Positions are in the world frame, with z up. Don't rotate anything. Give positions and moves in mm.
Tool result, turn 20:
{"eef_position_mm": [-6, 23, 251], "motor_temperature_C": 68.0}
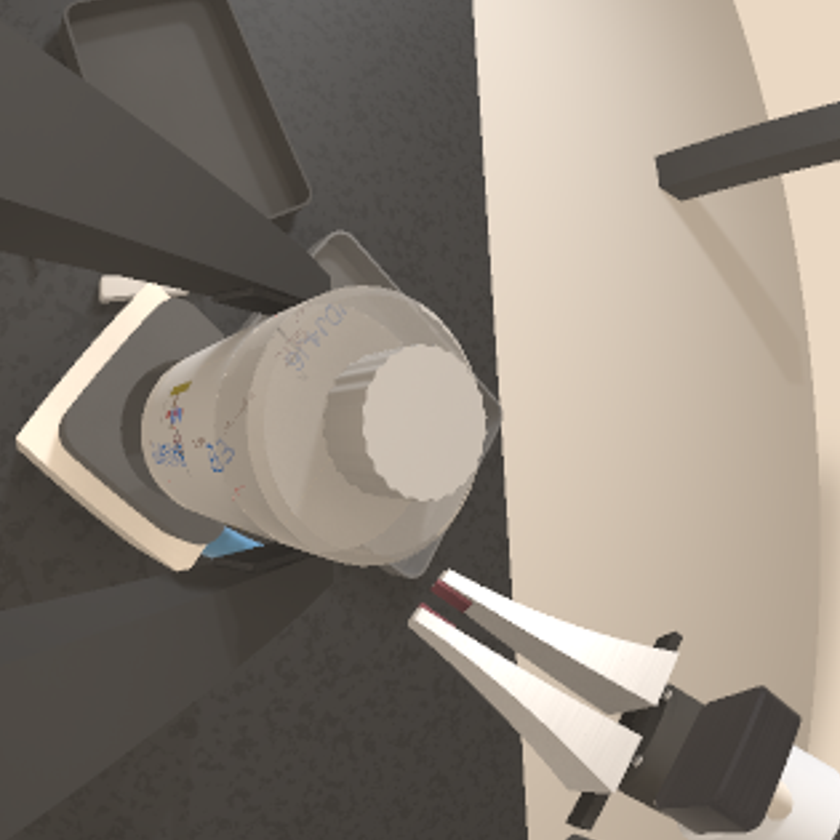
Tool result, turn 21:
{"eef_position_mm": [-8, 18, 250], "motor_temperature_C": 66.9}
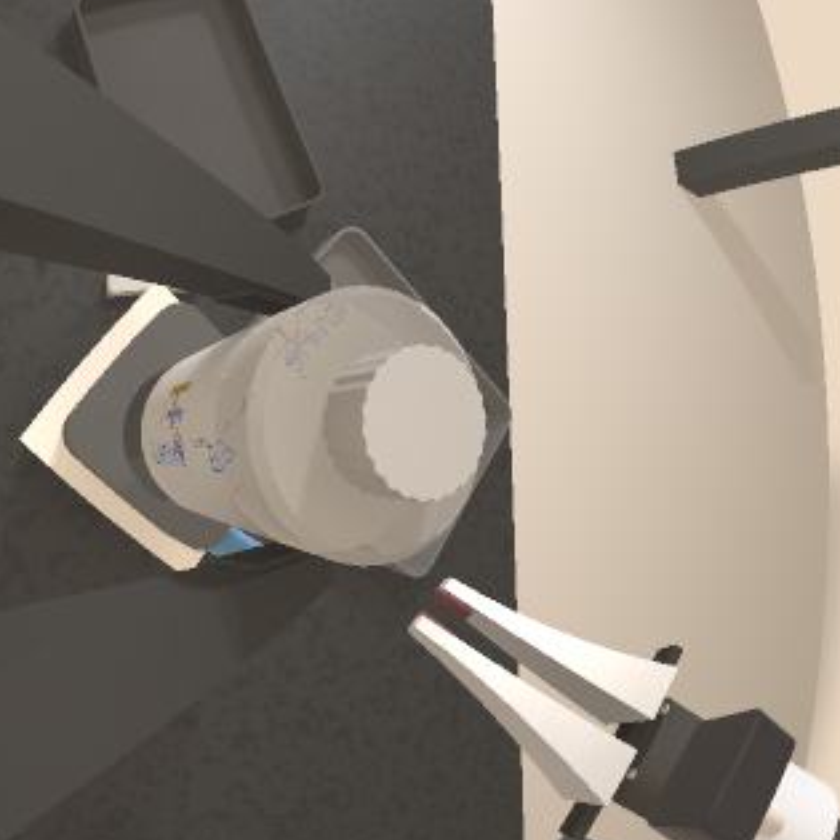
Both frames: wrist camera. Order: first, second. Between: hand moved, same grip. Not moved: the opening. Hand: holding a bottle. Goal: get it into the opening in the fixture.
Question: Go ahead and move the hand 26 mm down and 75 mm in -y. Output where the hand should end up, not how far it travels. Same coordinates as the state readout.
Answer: [-8, -57, 224]
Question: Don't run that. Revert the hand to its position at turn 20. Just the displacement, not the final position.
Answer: [2, 5, 1]
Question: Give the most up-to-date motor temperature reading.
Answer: 66.9 C
